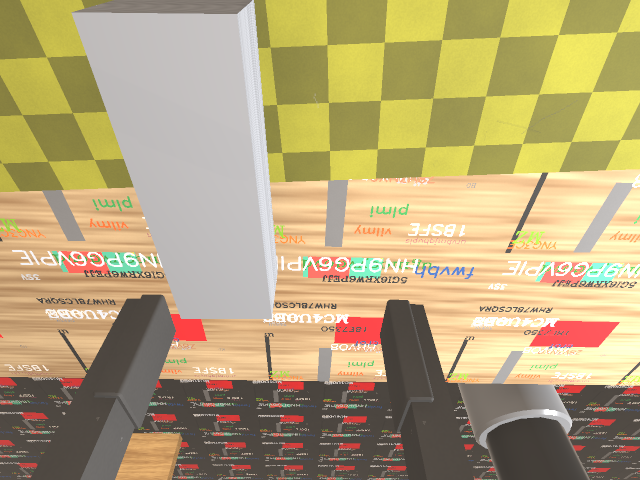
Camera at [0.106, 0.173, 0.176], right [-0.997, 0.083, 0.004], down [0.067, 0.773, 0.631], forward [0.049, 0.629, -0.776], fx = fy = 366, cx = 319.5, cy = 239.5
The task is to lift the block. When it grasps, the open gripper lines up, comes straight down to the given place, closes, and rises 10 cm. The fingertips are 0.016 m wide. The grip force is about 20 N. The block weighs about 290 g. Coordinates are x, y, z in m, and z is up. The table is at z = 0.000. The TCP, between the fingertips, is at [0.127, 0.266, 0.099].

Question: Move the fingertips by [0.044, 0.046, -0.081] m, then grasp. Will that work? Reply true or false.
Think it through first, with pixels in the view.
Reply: Open fingertips: [168, 259] and [287, 262]
Their height above the table: 0.018 m
Way in: clear.
The fingers overlap it by 0.022 m from their tips.
Width at the pads: 0.052 m
Once gripped, the pads press on it head-on.
Weight: about 290 g
Center of mass: [210, 187], 0.051 m horizontally from the middle of where it's gripped
The pads can hold that.
Answer: true

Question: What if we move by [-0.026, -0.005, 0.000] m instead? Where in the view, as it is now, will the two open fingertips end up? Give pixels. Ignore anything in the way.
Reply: [246, 299] and [465, 303]

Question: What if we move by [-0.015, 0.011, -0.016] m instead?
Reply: [232, 295] and [415, 299]
